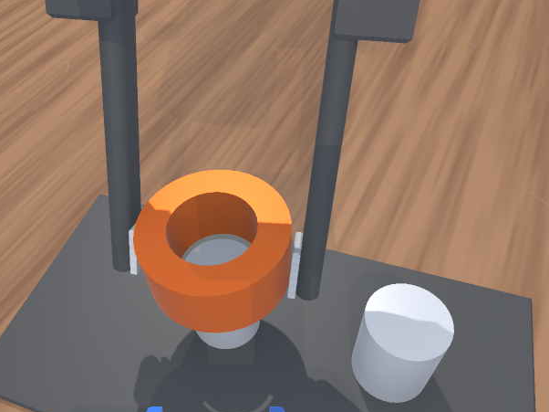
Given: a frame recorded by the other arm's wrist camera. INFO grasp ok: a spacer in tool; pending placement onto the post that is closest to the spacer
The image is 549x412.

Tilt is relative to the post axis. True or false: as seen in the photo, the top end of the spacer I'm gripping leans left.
True
